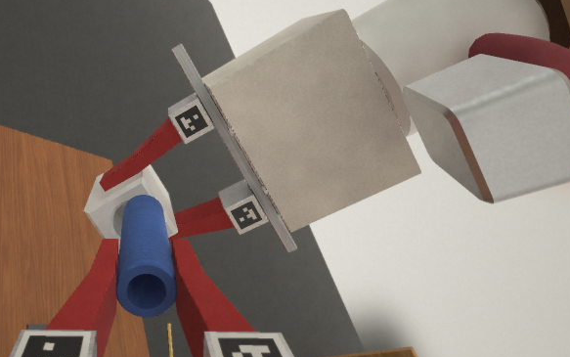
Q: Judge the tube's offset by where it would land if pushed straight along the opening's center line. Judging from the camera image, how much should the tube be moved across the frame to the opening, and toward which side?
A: 4.5 mm toward the left
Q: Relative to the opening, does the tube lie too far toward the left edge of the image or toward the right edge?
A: It lies too far toward the right edge.
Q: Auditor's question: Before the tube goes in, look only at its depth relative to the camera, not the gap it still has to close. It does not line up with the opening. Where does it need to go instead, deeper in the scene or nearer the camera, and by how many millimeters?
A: Deeper in the scene, 7.6 mm
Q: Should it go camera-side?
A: No.
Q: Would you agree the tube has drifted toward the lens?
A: Yes
